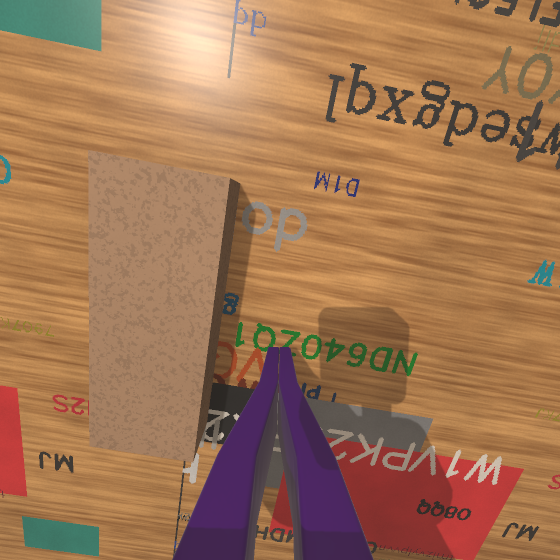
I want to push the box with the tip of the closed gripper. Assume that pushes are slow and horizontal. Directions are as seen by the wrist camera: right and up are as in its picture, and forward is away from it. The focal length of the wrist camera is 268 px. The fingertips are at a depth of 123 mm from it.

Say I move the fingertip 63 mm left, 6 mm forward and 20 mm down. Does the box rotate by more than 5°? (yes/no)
yes

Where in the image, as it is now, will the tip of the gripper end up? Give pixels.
(148, 406)

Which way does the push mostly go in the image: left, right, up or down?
left

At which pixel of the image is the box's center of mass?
(161, 319)

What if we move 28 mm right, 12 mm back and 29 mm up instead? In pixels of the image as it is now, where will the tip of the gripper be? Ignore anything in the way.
(346, 309)
